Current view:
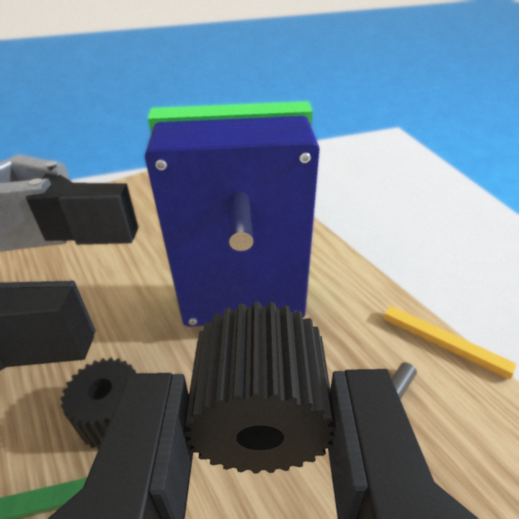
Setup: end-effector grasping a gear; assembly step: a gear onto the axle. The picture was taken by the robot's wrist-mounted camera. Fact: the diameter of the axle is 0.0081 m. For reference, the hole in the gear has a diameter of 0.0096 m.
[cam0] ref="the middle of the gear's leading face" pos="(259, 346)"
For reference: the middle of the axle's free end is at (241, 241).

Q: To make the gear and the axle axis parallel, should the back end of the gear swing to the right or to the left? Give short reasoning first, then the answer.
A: Leading end at (259, 346)
20 mm back along its center line: (260, 423)
If it were straight, that would be at (266, 426)
The difference has a component of 6.6 px to the left
At about 4.86 px/mm, that's 6.6 / 4.86 = 1.4 mm
Its back end leans asin(1.4 / 20) = 4° that way, so its leading end points to the right
=> right
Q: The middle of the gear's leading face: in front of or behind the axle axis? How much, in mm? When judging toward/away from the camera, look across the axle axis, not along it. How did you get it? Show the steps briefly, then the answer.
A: Leading end at (259, 346), axle at (241, 241)
Gap along the axis ≈ 46.9 mm
Pushed straight on, it lands at (249, 229)
Its miss has a component of 11.6 px toward the viewer
Scale that way ≈ 2.34 px/mm
Offset = 11.6 / 2.34 = 5.0 mm
=> in front, 5.0 mm
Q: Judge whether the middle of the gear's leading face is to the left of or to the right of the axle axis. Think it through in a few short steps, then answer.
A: Leading end at (259, 346), axle at (241, 241)
Gap along the axis ≈ 46.9 mm
Pushed straight on, it lands at (249, 229)
Its miss has a component of 9.4 px to the right
Scale that way ≈ 2.98 px/mm
Offset = 9.4 / 2.98 = 3.2 mm
=> right
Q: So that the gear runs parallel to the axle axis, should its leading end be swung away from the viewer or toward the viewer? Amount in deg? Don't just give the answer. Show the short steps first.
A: If it were straight, the gear would be seen about 54° from end-on
It's seen about 50° from end-on
Its back end leans 54 - 50 = 4° toward the viewer, so its leading end points away from the viewer
=> toward, 4°
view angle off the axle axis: 39°
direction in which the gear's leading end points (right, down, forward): [-0.01, -0.61, 0.79]
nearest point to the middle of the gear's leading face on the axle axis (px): (248, 359)
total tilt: 5°
